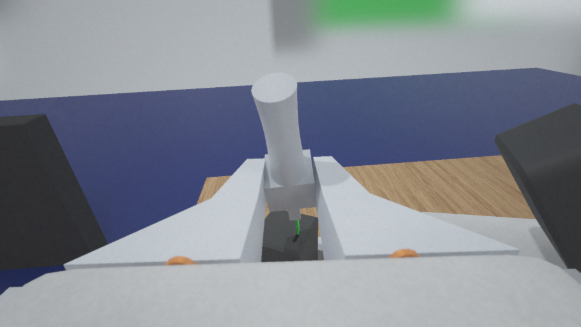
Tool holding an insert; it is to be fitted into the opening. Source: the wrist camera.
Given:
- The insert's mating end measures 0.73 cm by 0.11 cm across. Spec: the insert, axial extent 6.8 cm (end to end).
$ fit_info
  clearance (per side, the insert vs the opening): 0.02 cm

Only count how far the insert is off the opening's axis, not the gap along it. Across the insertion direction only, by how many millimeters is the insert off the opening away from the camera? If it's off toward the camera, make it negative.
+1.5 mm

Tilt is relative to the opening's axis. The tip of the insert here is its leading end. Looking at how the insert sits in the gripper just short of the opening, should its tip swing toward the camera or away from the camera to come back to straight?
Its tip should swing 15° toward the camera.

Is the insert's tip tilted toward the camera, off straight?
No.

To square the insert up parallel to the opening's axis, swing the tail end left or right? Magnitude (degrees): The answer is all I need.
5° right

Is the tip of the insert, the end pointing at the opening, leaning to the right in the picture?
Yes

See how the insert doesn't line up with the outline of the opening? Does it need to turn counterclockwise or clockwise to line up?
clockwise

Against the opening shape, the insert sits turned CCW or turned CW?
CCW

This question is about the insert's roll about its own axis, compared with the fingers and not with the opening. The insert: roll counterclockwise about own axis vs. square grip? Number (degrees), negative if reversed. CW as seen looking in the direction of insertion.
1

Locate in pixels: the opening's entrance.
(296, 236)

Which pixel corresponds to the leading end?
(298, 228)

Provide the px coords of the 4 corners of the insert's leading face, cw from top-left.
(296, 221), (298, 221), (299, 234), (297, 234)

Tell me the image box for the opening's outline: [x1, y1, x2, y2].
[292, 230, 301, 242]

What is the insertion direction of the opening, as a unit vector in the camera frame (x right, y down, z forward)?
[0.03, 0.90, 0.44]

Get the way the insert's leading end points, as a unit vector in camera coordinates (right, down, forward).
[0.12, 0.75, 0.65]

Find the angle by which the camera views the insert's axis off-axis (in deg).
36

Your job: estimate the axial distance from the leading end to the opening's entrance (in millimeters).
3.4

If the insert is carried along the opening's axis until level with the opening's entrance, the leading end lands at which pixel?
(298, 234)

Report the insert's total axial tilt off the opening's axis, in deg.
15
